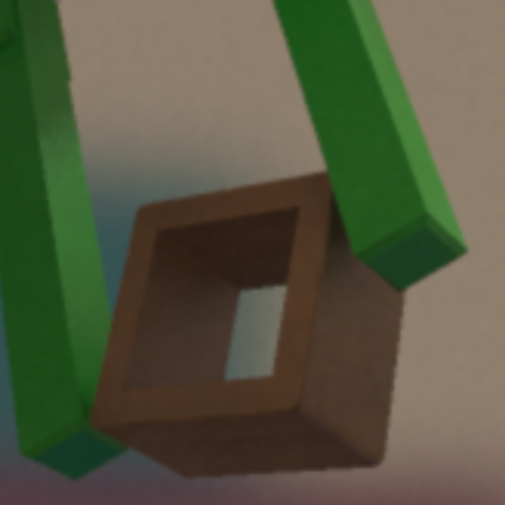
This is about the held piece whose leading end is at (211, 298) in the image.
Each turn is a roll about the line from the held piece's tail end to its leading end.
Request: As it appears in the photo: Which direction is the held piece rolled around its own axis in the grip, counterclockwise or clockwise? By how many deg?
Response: clockwise, 25 degrees
